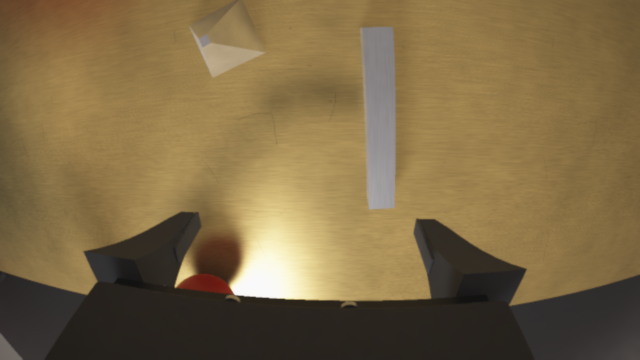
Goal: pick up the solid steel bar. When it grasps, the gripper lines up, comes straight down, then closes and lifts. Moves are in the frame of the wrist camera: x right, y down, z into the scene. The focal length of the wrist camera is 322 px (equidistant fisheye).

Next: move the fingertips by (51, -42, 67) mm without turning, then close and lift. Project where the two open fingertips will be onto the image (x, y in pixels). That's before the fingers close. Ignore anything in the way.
(311, 144) and (456, 149)

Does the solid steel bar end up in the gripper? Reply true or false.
false
